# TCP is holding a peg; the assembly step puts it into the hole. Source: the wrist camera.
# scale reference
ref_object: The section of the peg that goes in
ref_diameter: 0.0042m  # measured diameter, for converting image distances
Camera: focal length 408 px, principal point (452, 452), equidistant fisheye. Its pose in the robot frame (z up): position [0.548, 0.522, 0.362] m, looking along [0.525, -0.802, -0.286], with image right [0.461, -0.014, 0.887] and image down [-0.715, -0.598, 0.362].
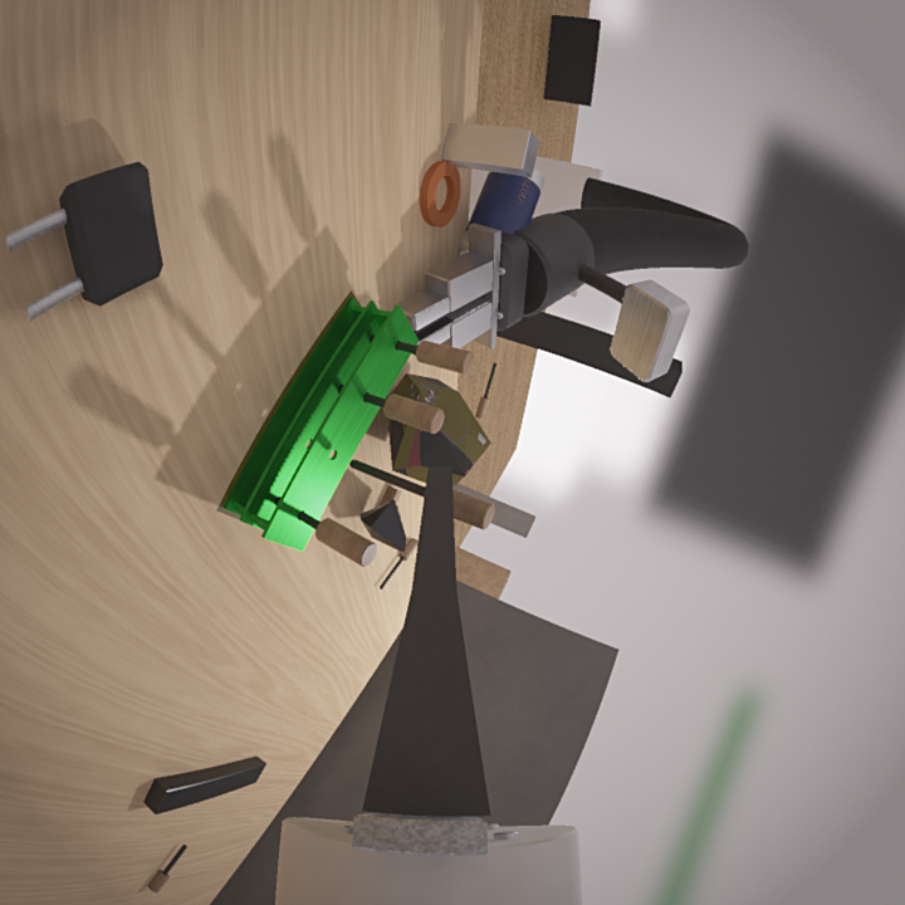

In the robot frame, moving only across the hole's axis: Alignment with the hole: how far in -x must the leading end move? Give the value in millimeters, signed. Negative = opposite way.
2.4
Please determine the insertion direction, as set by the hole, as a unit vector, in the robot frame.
[0.03, -0.10, -0.99]
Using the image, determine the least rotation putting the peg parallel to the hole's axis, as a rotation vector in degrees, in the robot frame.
[2, -1, 0]
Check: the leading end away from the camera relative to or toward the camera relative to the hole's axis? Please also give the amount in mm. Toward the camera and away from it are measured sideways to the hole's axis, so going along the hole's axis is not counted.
5.2 mm away
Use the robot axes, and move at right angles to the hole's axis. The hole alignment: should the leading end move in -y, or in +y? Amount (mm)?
4.6 mm +y
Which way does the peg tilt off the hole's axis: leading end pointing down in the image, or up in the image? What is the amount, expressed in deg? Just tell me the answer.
2° down
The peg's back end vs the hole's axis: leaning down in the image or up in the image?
up
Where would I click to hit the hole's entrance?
(333, 455)
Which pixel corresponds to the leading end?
(350, 462)
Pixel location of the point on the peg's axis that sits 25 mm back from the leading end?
(397, 481)
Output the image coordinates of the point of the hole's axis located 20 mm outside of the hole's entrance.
(369, 471)
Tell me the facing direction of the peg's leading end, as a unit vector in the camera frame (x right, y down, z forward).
[-0.87, -0.29, 0.40]
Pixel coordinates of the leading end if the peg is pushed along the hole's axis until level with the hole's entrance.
(340, 457)
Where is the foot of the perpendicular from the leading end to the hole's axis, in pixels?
(344, 459)
